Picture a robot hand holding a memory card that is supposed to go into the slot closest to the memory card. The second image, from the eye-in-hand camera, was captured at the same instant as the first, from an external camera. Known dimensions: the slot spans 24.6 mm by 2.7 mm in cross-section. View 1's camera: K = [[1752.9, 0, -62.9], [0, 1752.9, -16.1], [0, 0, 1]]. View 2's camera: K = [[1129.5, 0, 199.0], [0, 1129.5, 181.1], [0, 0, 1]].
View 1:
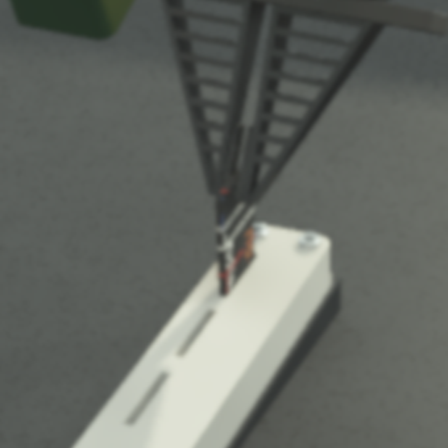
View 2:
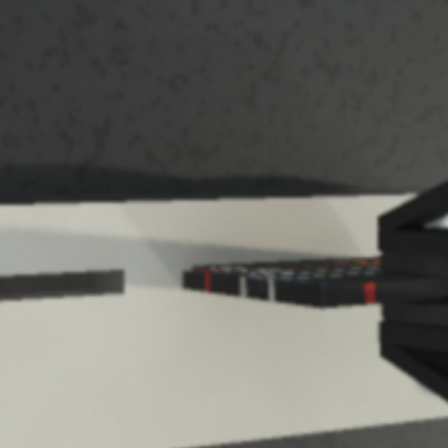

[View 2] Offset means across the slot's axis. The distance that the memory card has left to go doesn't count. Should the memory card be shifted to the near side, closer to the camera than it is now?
No

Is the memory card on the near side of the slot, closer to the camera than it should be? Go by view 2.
Yes
